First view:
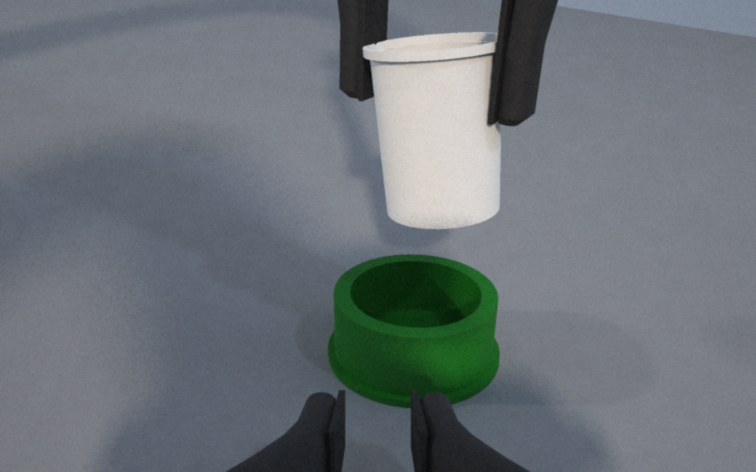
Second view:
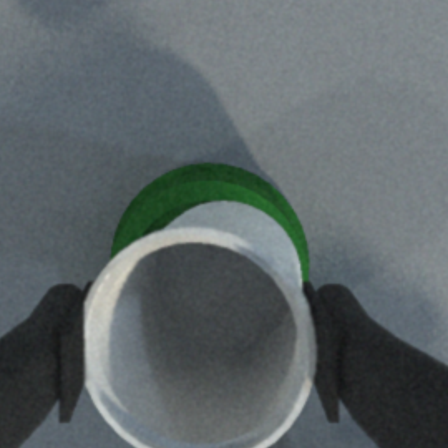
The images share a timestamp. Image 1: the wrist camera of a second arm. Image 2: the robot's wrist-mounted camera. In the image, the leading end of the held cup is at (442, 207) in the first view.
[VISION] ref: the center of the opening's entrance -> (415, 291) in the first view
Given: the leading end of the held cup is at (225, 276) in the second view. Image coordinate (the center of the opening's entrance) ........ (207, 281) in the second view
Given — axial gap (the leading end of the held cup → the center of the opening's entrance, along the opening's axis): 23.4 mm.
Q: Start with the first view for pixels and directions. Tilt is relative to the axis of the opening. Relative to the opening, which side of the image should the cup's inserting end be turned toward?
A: Left
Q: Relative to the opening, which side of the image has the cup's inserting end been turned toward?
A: Right
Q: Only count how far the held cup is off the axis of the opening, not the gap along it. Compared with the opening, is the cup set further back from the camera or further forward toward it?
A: Further back
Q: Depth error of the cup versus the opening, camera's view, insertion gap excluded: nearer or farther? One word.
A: farther
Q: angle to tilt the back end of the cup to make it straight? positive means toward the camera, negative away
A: +2°
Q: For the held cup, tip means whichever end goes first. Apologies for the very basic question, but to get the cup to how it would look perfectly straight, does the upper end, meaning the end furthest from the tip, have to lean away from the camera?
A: No
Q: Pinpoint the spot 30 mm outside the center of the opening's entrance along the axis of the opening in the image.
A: (419, 189)
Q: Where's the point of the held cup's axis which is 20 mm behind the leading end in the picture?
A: (439, 134)
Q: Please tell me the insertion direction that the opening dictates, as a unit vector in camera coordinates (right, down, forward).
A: [-0.01, 0.90, 0.43]
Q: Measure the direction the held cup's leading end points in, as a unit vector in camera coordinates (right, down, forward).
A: [0.08, 0.92, 0.38]
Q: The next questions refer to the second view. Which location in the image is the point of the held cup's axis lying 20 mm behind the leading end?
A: (213, 304)
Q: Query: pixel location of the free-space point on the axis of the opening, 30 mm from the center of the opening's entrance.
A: (204, 319)
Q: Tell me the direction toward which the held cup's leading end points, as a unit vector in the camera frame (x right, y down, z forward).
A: [0.14, -0.01, 0.99]
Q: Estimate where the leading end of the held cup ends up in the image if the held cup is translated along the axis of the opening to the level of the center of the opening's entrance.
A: (225, 251)
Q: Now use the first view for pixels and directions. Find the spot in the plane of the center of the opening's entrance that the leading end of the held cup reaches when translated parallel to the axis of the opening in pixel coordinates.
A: (438, 284)
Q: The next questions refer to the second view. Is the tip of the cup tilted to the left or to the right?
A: The tip is tilted to the right.
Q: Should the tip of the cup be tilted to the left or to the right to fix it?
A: The tip should be tilted to the left.
